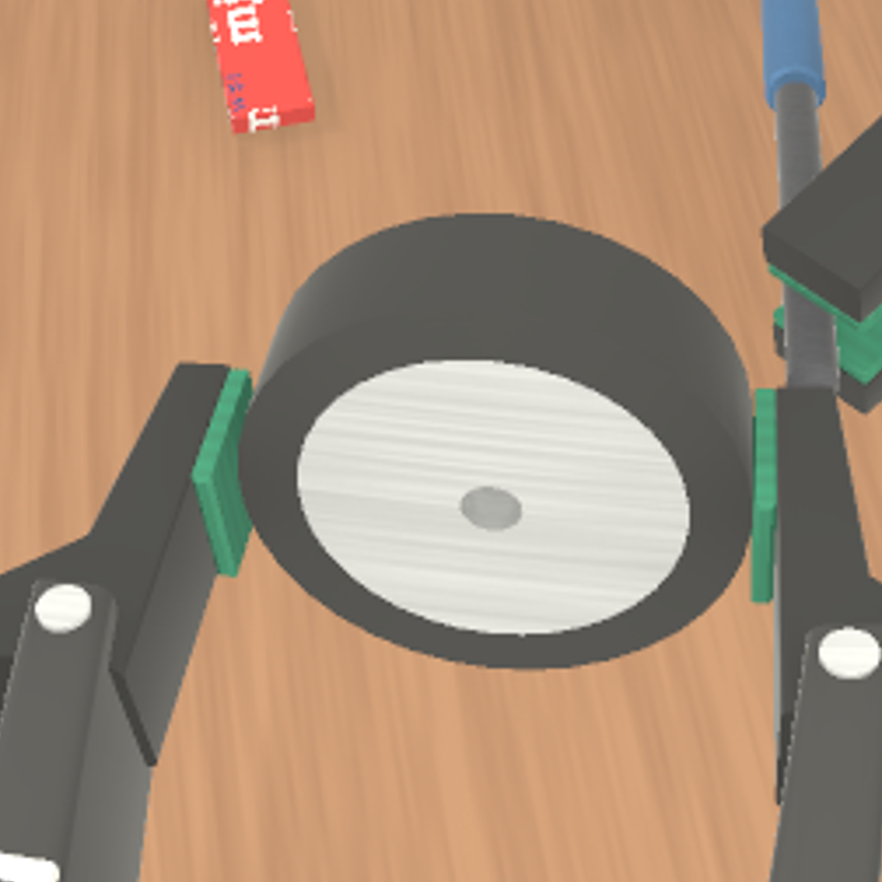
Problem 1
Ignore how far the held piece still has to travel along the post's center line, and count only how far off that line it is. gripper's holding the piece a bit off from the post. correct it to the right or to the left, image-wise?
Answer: to the right
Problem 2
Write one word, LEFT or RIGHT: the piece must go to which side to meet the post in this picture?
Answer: RIGHT
